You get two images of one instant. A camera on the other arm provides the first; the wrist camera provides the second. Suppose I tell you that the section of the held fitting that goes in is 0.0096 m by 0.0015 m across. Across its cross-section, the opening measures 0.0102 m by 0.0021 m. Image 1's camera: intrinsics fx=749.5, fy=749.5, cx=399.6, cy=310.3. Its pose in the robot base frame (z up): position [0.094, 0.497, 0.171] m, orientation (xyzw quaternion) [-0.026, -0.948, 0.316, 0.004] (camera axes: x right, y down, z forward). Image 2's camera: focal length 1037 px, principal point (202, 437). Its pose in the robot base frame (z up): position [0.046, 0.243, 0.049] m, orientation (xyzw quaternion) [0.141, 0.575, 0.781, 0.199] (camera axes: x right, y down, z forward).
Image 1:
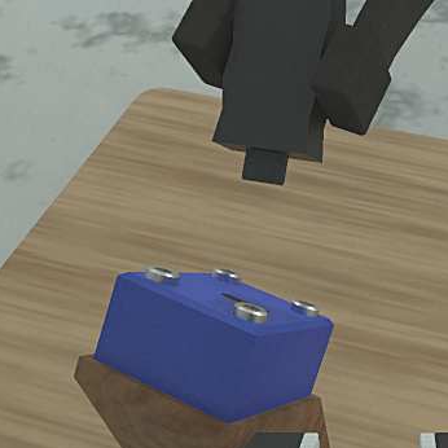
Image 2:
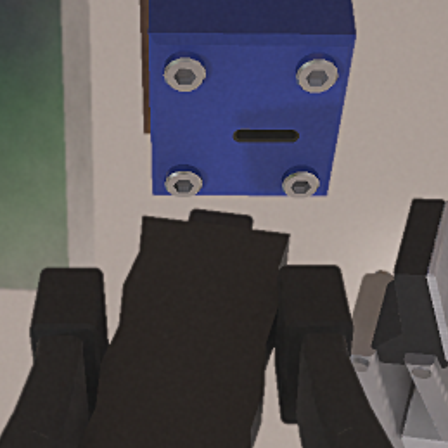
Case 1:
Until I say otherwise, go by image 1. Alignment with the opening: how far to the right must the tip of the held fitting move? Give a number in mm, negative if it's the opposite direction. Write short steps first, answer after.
Tip at (262, 182), opening at (245, 303)
Gap along the axis ≈ 23.3 mm
Pushed straight in, it lands at (229, 288)
Its miss has a component of 19.8 px to the left
Scale that way ≈ 4.99 px/mm
Offset = 19.8 / 4.99 = 4.0 mm
Answer: +4.0
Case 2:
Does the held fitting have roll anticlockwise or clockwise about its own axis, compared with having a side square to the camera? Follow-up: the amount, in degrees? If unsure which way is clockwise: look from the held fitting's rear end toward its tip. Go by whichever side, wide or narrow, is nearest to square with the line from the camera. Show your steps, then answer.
Across its tip, its midline runs from (242, 179) to (281, 185)
Square to the camera, that would run from (240, 178) to (283, 186)
So it's rolled about 28° clockwise
Answer: 28 degrees clockwise
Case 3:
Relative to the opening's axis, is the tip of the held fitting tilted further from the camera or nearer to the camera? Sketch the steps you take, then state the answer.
If it were straight, the held fitting would be seen about 87° from end-on
It's seen about 96° from end-on
Its rear end leans 96 - 87 = 9° further from the camera, so its tip points nearer to the camera
Answer: Nearer
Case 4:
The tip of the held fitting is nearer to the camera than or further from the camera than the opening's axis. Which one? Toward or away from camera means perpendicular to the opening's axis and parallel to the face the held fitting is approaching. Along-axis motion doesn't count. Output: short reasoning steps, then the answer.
Image 1: tip at (262, 182), opening at (245, 303)
Image 2: tip at (222, 215), opening at (265, 136)
Let g be the gap along the axis, d the offset away from image 1's camera, and s the offset to the right in image 1
s ≈ -4.0 mm
In image 1 it looks 24.7 mm out along the axis: 0.98 g + 0.2 d = 24.7
In image 2 it looks 10.7 mm out along the axis: 0.69 g - 0.67 d - 0.26 s = 10.7
Solving: g = 23.3 mm, d = 9.5 mm
Answer: Further
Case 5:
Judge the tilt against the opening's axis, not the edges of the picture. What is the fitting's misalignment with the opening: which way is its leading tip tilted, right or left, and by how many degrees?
Right, 7 degrees
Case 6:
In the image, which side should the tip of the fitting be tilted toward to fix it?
Left
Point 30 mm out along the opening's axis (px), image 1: (291, 157)
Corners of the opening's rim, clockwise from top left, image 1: (221, 294), (227, 294), (269, 311), (263, 312)
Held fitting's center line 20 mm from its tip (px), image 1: (279, 85)
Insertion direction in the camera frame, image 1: [-0.33, 0.93, 0.15]
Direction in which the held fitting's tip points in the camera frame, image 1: [-0.18, 0.98, 0.04]
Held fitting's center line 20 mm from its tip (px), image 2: (199, 317)
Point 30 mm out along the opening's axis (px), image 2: (275, 279)
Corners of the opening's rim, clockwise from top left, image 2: (235, 131), (297, 131), (295, 141), (235, 140)
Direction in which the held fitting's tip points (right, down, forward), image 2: [0.17, -0.82, 0.55]
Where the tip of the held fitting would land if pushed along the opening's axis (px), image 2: (218, 104)
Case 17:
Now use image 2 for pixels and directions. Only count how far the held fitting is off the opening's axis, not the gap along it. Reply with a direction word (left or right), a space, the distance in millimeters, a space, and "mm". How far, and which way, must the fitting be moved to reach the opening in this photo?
right 7.4 mm
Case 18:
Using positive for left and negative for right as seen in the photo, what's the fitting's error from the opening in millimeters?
+7.4 mm
